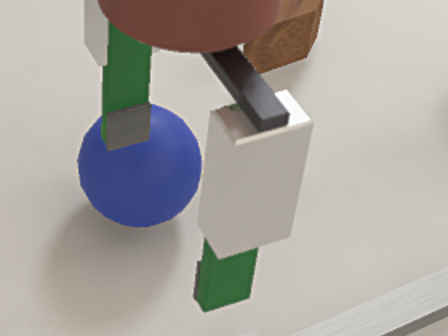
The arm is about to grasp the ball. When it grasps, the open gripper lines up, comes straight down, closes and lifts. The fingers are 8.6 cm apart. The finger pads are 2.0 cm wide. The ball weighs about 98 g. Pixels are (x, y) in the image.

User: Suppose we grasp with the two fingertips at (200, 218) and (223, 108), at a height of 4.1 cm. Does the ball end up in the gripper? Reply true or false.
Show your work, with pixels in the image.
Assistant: Way in: clear.
The fingers overlap it by 1.1 cm from their tips.
They only catch its edge, so the first finger pushes it aside.
Answer: false
